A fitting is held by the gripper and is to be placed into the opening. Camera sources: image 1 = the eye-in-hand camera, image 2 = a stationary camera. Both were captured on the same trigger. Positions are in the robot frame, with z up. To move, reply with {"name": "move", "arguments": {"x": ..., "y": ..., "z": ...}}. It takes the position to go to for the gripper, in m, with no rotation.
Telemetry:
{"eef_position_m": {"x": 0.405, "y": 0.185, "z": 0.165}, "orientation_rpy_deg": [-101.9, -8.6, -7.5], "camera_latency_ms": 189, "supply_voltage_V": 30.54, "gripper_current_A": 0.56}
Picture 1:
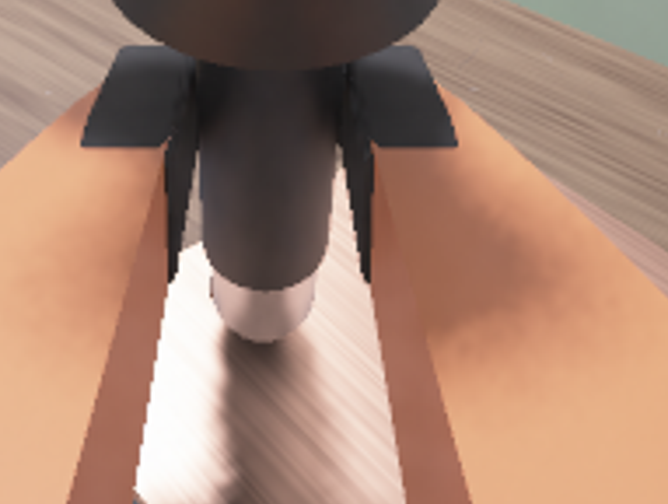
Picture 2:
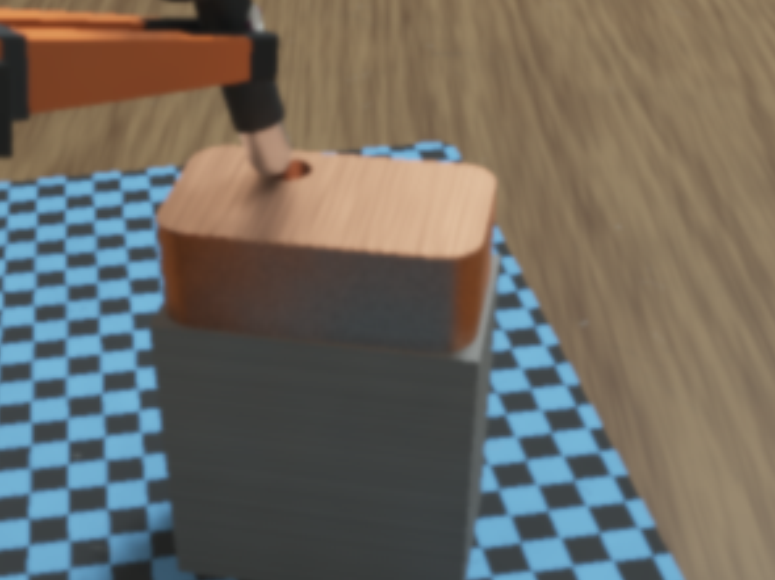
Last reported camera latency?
189 ms
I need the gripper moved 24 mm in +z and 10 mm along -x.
{"name": "move", "arguments": {"x": 0.395, "y": 0.185, "z": 0.189}}
